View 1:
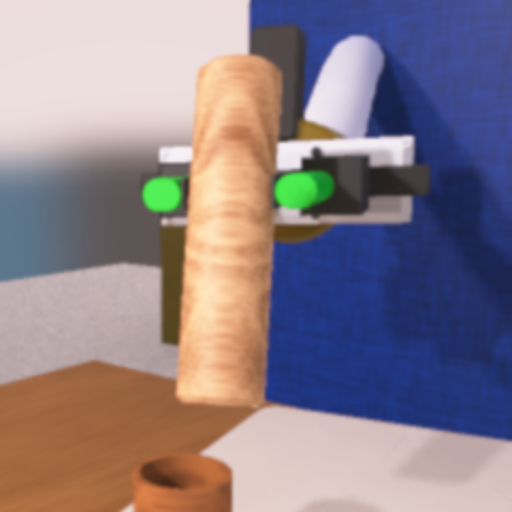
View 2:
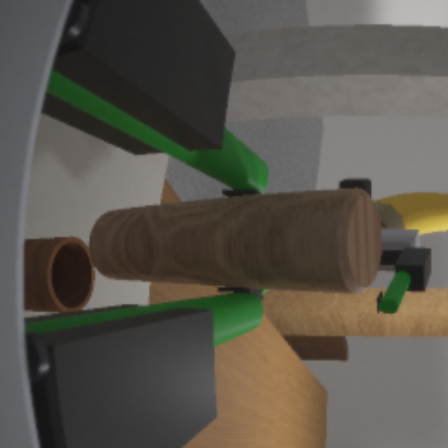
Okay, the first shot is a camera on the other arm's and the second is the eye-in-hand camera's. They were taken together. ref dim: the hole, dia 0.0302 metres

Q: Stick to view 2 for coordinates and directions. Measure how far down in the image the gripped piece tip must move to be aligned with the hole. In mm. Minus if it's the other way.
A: 13.1
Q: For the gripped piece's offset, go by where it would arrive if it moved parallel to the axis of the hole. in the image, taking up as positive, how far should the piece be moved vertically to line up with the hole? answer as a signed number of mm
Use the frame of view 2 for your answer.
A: -13.1 mm
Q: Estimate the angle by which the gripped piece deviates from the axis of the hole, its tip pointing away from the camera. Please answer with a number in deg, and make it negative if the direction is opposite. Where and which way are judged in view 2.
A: 19
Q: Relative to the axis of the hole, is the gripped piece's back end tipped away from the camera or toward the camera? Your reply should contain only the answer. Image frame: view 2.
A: Toward
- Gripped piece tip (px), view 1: (219, 404)
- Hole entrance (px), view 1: (182, 471)
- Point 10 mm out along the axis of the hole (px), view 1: (182, 444)
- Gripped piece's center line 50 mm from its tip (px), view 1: (228, 259)
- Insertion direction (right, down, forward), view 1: [0.02, 0.97, 0.23]
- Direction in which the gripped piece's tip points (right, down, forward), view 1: [-0.07, 0.99, -0.09]
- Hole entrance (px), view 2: (72, 275)
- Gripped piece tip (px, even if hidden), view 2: (114, 244)
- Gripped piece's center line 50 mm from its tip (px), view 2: (190, 242)
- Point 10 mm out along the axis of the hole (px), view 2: (87, 275)
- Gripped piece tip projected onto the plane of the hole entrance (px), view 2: (72, 246)
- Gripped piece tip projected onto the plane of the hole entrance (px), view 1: (218, 475)
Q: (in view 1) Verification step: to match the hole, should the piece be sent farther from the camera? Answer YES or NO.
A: YES
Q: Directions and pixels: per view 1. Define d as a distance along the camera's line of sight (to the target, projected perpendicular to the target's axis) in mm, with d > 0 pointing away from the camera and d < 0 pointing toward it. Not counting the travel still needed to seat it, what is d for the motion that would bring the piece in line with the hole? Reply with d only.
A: 3.1
